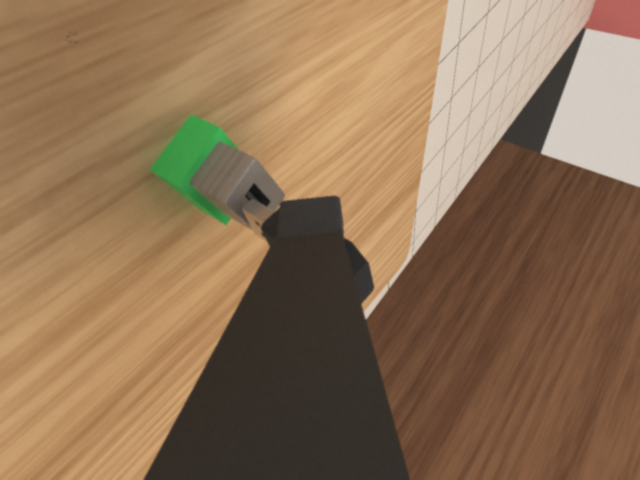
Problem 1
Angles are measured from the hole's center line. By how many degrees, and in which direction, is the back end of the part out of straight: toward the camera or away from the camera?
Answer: 7.1°, toward the camera
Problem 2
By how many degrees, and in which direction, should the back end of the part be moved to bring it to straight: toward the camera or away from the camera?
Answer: 7.1°, away from the camera
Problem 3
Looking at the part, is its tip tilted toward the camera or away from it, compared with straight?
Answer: away
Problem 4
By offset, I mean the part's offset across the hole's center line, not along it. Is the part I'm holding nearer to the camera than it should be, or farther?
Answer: It's nearer than it should be.
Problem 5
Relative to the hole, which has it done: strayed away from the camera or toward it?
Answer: toward
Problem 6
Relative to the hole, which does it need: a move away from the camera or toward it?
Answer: away
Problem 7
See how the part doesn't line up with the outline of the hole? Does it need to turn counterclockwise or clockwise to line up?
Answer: counterclockwise
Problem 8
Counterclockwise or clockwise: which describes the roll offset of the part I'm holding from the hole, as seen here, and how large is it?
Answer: Clockwise, 15.7°.
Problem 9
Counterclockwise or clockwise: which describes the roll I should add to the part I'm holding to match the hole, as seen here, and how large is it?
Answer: Counterclockwise, 15.7°.
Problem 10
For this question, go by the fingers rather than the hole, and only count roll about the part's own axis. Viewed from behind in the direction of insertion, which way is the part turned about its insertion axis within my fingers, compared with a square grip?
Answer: Anticlockwise
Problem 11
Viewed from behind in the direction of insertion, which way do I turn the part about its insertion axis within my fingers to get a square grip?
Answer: Clockwise
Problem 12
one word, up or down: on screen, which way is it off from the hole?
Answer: down
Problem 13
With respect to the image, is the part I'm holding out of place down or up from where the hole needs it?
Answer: down
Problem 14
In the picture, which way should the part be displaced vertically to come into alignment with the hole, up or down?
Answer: Up
